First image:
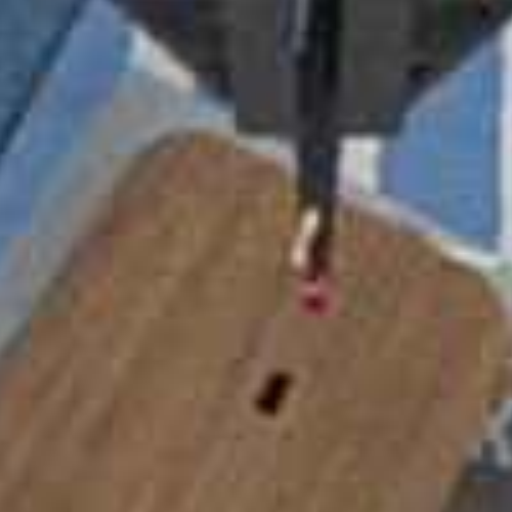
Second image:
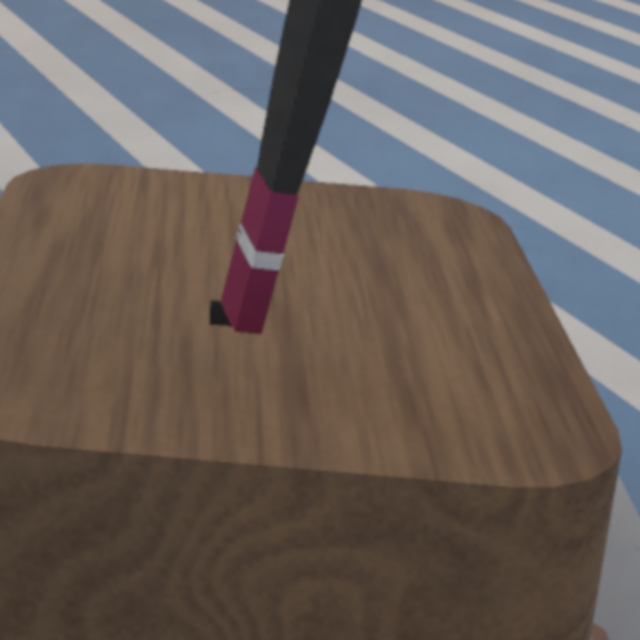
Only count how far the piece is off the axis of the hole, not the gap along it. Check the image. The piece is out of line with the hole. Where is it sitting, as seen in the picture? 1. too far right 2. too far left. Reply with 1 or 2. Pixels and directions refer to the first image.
1

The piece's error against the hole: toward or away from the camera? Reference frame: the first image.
Away

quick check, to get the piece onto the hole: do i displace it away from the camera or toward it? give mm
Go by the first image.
toward the camera, 11.1 mm

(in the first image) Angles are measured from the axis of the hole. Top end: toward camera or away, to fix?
toward

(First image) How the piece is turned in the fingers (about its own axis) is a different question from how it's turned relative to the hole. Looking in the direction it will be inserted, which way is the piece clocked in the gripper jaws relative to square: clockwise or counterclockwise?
Clockwise

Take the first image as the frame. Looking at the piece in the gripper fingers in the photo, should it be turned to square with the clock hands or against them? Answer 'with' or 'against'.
against

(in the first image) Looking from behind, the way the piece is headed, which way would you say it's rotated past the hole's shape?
Counterclockwise.

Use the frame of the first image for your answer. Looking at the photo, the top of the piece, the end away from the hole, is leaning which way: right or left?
left

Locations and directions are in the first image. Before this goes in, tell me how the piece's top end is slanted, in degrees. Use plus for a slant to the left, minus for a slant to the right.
+8°
